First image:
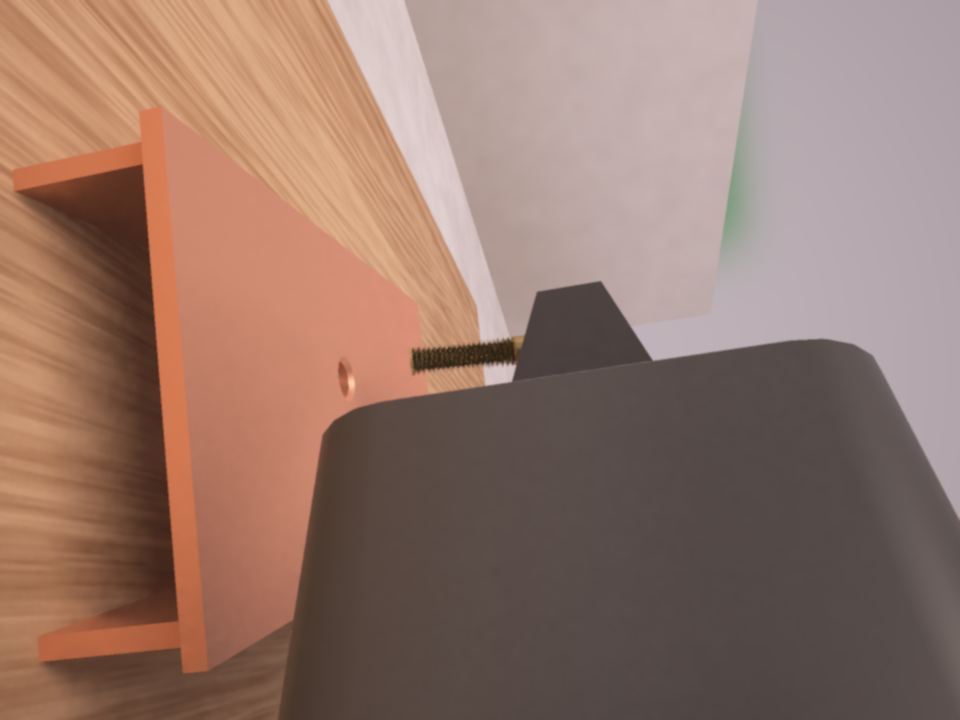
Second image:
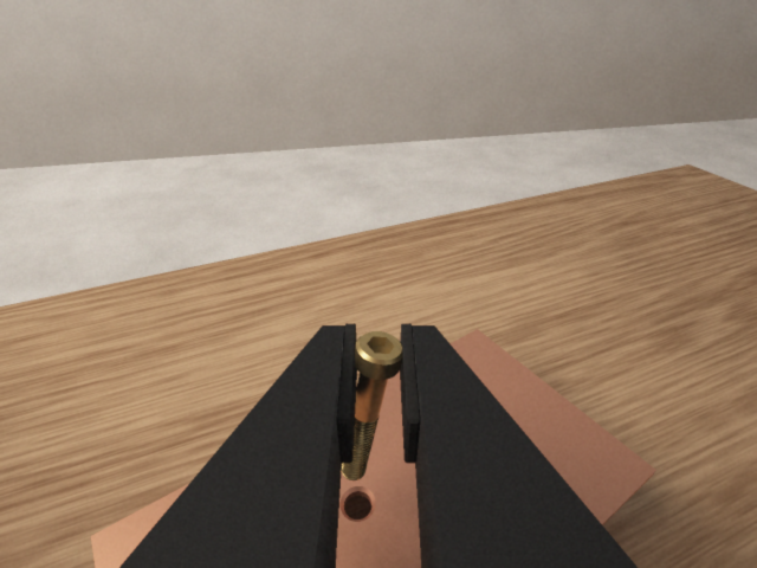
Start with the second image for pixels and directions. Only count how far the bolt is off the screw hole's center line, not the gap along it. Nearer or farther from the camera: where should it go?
nearer
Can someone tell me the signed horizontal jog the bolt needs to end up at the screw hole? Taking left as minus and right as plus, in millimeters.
+0.6 mm
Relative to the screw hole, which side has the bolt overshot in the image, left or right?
Left
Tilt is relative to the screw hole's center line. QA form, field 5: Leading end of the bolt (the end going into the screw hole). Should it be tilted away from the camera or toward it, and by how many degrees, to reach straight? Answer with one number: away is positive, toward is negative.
3°
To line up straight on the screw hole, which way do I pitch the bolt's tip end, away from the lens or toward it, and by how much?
Away from the lens, 3°
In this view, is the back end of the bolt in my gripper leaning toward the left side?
No
